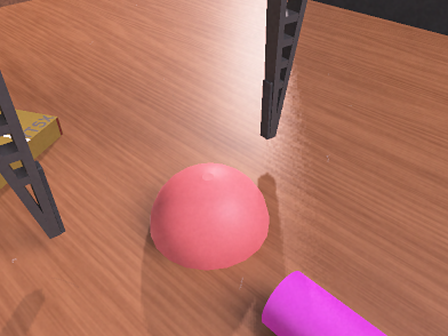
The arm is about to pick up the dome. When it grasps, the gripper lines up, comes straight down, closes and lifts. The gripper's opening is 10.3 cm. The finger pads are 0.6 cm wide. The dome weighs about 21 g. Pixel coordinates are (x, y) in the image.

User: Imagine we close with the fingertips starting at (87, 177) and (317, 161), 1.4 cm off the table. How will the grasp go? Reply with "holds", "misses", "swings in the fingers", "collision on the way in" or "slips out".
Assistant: slips out
